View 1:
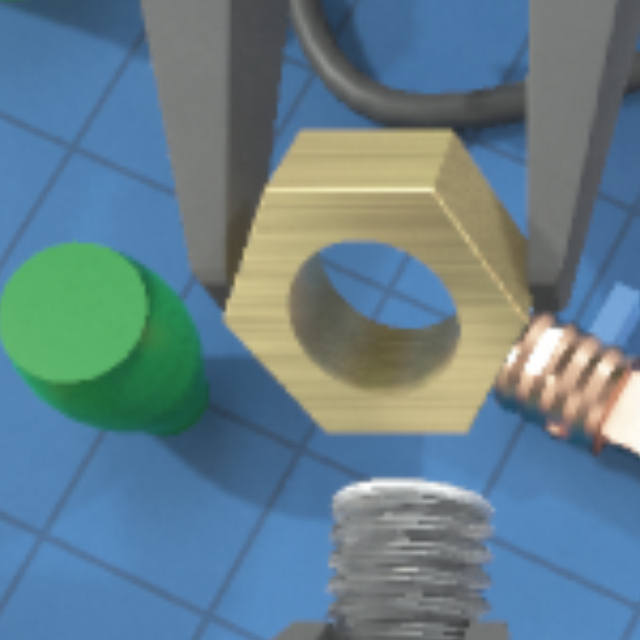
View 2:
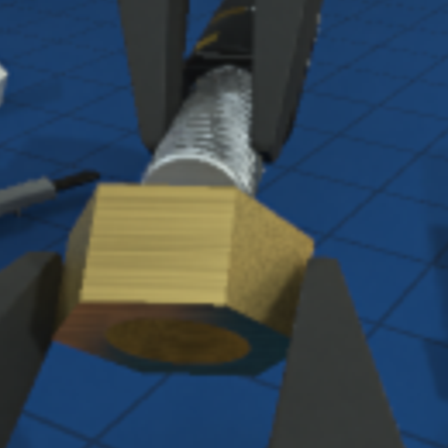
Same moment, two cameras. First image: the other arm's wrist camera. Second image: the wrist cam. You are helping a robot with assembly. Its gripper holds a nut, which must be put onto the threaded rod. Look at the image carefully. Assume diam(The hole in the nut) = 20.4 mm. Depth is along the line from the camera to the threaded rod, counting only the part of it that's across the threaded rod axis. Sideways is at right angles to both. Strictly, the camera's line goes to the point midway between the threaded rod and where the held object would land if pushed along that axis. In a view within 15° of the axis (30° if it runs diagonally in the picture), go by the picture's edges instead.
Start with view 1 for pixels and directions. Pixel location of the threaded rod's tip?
(414, 503)

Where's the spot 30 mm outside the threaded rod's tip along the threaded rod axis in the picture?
(422, 276)

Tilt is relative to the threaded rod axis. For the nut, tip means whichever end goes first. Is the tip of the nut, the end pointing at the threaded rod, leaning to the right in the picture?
No

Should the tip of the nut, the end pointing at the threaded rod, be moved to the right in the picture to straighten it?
Yes

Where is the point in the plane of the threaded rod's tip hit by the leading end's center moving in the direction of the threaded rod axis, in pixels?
(367, 488)

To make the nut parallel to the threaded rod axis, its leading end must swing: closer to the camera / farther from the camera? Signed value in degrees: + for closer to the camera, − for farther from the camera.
-34.1

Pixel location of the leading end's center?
(374, 322)

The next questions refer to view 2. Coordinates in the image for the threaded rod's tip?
(193, 205)

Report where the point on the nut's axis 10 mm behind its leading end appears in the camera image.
(183, 297)

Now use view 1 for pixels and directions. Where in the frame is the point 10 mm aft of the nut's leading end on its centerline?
(389, 282)

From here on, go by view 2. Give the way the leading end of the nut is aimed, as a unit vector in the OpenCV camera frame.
[0.04, -0.92, 0.38]

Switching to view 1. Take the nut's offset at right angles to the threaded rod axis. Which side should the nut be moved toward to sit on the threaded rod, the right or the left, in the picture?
right

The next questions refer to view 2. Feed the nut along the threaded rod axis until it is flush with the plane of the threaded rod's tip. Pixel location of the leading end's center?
(214, 175)

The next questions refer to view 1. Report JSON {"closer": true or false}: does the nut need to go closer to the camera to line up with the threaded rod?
{"closer": false}

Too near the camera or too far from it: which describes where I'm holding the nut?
Too near the camera.

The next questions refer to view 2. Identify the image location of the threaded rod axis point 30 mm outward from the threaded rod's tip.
(153, 301)

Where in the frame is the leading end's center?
(190, 235)
